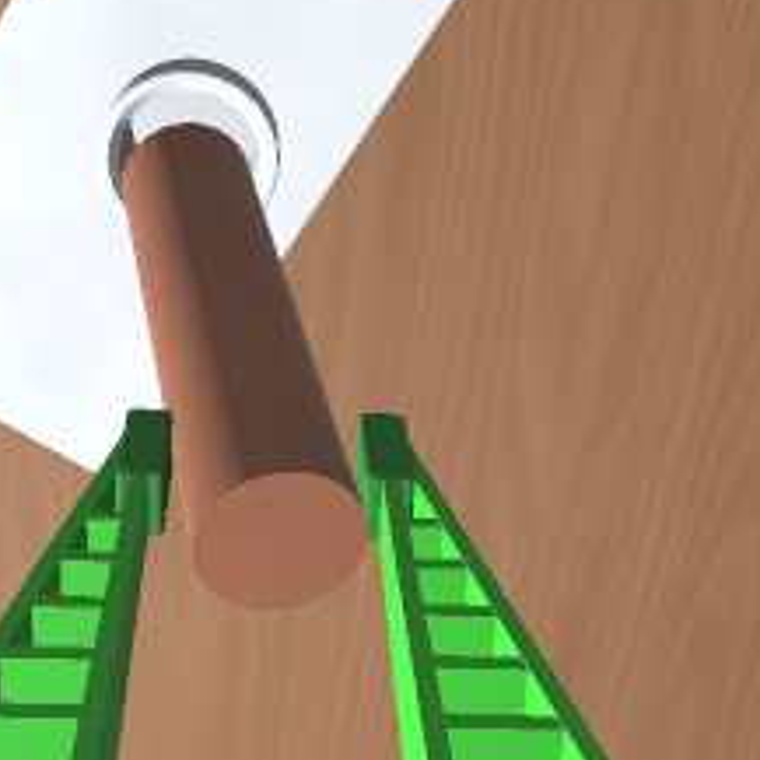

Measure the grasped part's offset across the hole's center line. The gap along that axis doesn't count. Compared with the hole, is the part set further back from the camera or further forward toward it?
Further back
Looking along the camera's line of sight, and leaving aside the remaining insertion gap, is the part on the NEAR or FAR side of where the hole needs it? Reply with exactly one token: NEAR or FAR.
FAR
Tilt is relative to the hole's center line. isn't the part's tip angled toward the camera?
yes
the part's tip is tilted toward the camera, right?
yes
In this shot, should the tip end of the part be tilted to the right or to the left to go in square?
It should be tilted to the right.
